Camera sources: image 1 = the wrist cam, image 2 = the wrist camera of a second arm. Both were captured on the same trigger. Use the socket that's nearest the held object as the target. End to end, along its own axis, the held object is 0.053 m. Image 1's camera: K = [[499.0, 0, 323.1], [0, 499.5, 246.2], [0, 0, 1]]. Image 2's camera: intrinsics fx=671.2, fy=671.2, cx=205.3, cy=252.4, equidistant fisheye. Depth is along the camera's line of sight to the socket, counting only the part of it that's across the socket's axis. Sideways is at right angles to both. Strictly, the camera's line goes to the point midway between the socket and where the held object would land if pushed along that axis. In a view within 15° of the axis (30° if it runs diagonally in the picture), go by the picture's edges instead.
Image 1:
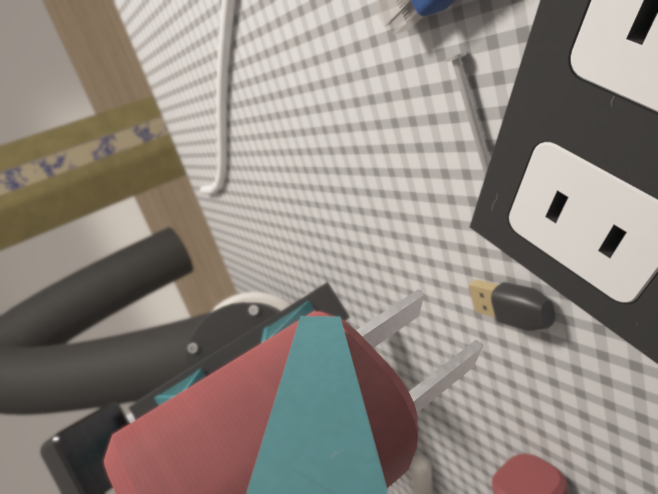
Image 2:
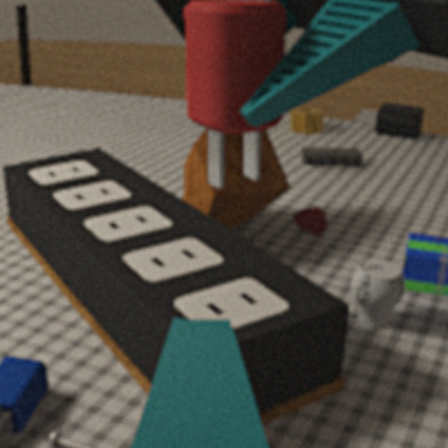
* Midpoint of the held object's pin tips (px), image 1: (447, 326)
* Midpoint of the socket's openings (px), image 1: (583, 223)
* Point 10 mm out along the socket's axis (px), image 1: (554, 245)
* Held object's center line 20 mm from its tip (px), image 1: (356, 392)
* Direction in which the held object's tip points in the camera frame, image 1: [0.79, -0.43, 0.43]
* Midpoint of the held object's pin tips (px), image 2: (234, 181)
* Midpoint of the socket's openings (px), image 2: (231, 303)
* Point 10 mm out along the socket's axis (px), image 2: (232, 276)
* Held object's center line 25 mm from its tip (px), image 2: (234, 99)
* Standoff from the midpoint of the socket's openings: 41 mm
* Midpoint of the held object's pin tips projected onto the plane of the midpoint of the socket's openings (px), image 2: (232, 302)
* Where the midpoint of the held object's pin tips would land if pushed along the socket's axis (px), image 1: (586, 224)

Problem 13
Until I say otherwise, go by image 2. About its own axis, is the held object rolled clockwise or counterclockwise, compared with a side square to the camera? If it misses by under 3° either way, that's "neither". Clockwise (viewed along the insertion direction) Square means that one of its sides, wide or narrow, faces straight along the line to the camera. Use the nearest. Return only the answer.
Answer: Counterclockwise

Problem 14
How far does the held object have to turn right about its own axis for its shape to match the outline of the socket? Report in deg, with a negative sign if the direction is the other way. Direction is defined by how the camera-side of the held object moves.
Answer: 0

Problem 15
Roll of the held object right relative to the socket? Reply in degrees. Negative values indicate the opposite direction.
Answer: 0

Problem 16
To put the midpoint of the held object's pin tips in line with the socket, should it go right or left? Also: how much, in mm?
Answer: 0 mm
